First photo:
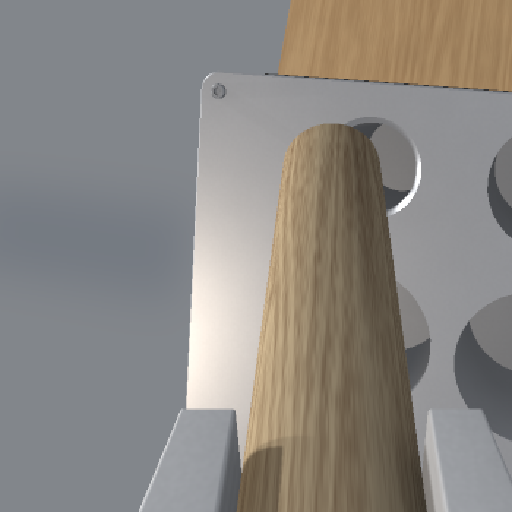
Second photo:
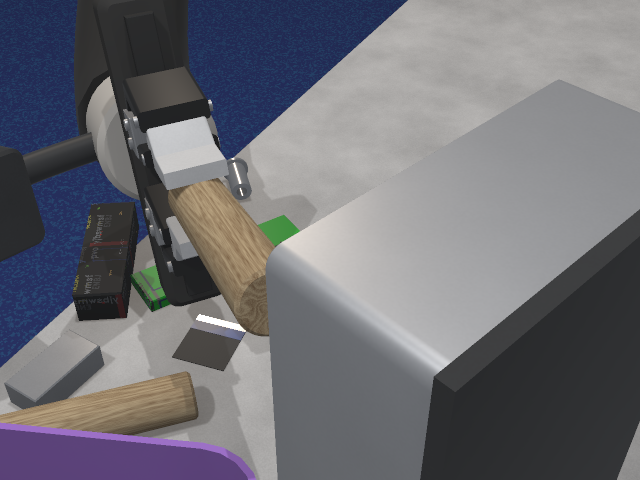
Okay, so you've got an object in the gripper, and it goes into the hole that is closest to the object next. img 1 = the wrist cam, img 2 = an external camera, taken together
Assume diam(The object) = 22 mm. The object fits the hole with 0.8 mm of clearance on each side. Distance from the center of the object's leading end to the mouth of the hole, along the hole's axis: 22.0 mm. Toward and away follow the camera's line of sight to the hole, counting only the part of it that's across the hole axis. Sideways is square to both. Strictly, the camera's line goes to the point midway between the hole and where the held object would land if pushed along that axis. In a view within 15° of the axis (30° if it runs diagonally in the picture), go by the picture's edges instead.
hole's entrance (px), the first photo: (370, 168)
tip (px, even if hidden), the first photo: (331, 164)
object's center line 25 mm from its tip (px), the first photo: (331, 224)
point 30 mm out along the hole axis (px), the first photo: (340, 180)
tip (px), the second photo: (272, 304)
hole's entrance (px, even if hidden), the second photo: (332, 352)
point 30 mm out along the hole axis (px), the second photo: (261, 297)
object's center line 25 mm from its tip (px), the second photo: (248, 269)
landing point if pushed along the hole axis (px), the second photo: (326, 345)
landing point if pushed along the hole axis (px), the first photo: (354, 157)
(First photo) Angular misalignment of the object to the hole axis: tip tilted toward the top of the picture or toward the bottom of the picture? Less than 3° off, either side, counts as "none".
up
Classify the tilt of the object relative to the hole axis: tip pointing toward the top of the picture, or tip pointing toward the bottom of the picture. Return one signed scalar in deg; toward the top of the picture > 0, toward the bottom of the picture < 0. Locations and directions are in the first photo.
23
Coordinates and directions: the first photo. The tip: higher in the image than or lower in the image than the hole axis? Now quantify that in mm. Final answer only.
2.7 mm higher
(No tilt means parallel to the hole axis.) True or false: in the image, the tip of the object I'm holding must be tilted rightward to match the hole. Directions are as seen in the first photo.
True
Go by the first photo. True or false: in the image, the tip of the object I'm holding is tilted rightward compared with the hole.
False
